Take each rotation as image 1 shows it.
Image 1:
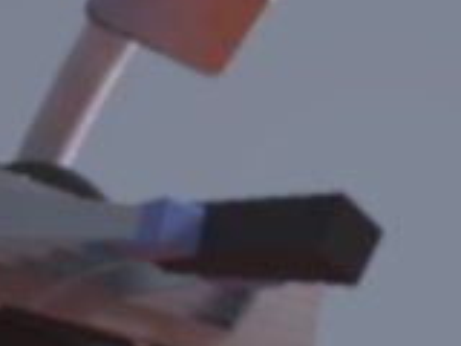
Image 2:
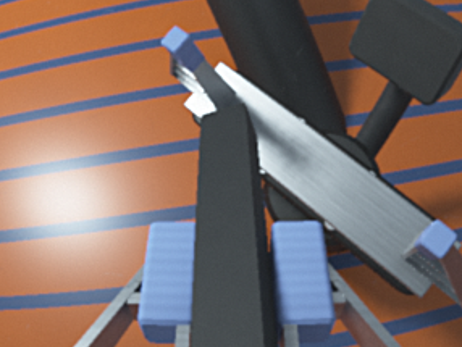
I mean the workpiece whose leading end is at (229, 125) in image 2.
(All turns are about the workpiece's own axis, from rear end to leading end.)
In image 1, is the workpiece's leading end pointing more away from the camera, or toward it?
toward
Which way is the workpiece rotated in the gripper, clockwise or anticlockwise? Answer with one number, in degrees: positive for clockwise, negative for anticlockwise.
17
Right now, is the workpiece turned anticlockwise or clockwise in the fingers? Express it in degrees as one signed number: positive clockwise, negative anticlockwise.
17
